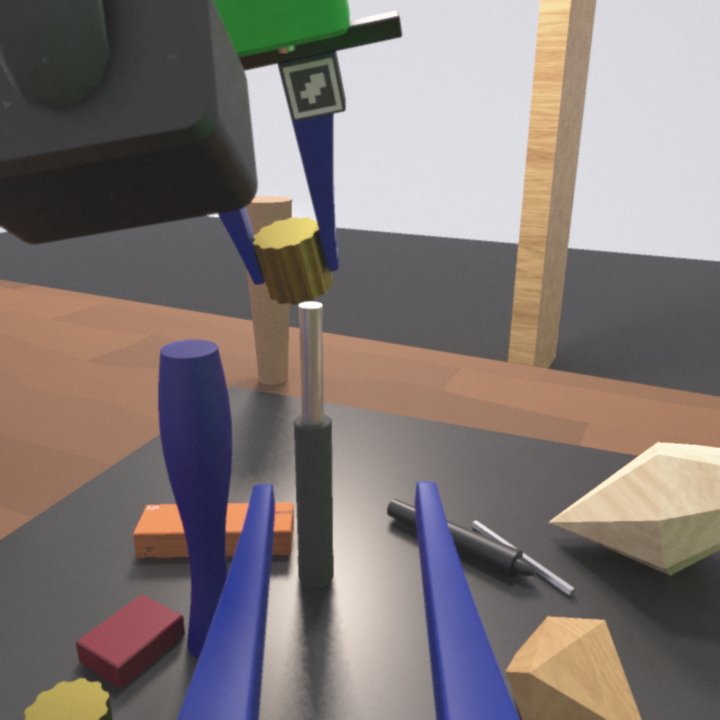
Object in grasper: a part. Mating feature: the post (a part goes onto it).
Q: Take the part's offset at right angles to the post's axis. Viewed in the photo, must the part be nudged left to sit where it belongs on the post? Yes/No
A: No

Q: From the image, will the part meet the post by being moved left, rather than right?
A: No

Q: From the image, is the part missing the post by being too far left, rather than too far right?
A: Yes

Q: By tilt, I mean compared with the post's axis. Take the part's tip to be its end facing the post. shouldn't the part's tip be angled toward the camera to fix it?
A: yes

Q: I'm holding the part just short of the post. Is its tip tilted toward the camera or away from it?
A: Away from the camera.

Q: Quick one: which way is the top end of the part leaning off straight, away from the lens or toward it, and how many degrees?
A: Toward the lens, 14°

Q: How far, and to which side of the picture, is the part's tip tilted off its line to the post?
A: 12° to the right

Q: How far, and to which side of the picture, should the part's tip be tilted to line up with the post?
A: 12° to the left

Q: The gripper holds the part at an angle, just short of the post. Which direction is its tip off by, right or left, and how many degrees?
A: Right, 12 degrees
